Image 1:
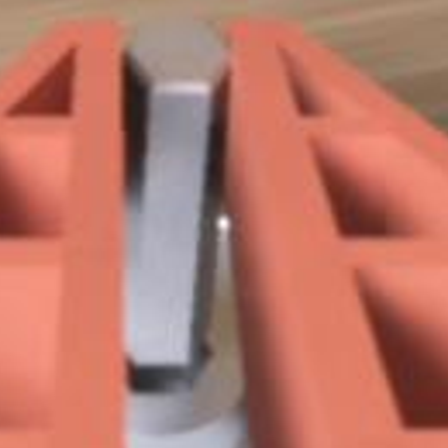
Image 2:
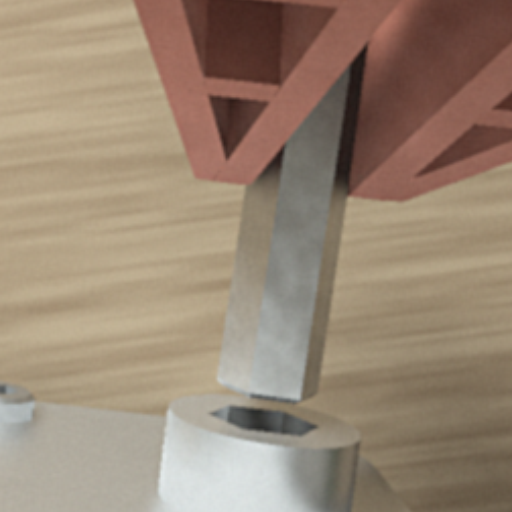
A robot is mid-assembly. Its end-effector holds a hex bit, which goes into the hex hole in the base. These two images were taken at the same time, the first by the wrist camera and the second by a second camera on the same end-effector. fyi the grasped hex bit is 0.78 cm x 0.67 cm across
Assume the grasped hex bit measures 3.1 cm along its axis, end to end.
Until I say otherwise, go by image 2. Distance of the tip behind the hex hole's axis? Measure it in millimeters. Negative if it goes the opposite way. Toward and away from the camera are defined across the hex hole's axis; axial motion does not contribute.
0.6
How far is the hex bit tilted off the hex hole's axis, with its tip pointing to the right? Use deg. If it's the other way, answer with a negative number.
-1
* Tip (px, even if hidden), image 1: (159, 330)
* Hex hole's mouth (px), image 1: (159, 352)
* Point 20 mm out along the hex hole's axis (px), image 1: (163, 188)
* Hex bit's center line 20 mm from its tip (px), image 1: (171, 162)
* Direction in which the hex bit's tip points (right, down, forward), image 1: [-0.03, 0.76, 0.65]
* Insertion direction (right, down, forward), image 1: [0.00, 0.75, 0.66]
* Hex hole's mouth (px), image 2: (264, 420)
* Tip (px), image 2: (266, 391)
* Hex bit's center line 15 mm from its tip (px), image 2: (294, 201)
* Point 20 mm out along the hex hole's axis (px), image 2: (295, 164)
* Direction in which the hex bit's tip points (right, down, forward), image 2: [-0.13, 0.99, 0.07]
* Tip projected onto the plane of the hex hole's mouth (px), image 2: (263, 418)
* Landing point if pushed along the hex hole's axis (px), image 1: (159, 345)
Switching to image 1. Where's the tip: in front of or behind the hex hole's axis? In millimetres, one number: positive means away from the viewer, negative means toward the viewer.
0.6
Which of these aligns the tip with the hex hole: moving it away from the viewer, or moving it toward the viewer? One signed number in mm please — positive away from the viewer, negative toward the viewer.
-0.6
